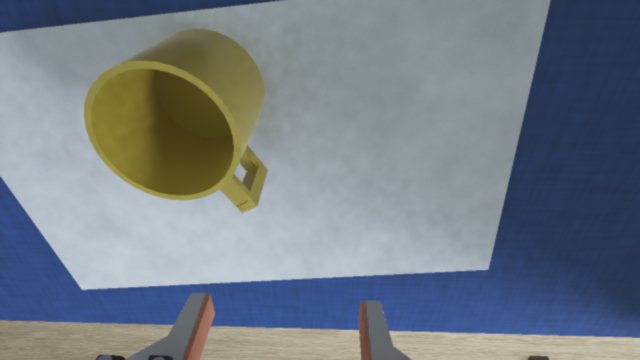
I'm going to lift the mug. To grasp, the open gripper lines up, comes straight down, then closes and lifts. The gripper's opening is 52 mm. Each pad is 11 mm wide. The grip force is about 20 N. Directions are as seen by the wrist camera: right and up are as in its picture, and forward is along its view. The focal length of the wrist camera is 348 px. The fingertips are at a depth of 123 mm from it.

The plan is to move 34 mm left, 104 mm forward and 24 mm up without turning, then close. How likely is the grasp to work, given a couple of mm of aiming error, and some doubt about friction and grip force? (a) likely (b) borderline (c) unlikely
c
